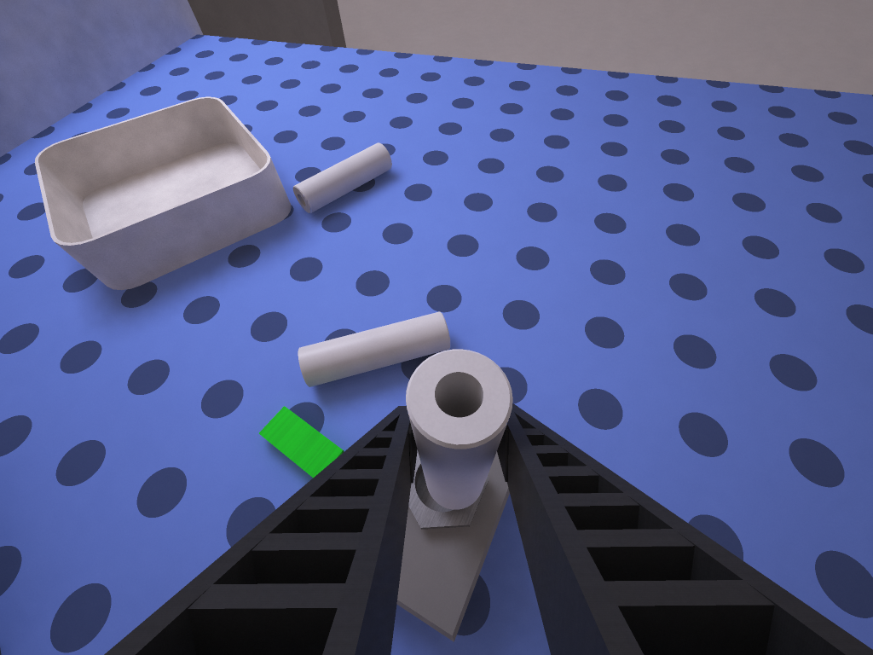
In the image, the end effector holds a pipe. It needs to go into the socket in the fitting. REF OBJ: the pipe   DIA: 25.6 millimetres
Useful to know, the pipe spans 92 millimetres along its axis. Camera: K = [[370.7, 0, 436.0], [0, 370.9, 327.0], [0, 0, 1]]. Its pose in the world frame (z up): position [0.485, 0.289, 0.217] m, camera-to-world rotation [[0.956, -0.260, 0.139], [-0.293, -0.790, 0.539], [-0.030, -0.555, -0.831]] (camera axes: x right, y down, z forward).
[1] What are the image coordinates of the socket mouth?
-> (442, 480)

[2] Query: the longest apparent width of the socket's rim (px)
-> 60 px

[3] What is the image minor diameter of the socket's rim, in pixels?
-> 56 px

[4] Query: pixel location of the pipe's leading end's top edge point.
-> (454, 448)

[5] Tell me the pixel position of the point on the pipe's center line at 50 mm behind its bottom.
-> (456, 445)

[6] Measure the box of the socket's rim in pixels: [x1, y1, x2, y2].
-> [415, 452, 470, 511]

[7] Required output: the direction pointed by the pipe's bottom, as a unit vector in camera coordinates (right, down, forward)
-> [0.03, 0.56, 0.83]

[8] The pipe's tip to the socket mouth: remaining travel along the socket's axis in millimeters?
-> Unclear from nearly end-on: about 0 to 13 mm. A side view would settle it.

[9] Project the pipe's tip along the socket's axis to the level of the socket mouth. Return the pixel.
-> (454, 481)

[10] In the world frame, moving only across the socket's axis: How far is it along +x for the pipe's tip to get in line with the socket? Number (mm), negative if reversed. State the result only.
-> -5

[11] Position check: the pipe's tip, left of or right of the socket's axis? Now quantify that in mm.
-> Right, 5 mm

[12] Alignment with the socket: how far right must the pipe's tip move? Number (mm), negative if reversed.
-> -5

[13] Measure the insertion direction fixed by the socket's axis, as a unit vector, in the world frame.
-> [0.00, 0.00, -1.00]

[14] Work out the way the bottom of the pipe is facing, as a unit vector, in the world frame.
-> [0.00, 0.00, -1.00]

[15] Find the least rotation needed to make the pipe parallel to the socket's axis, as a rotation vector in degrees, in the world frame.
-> [0, 0, 0]
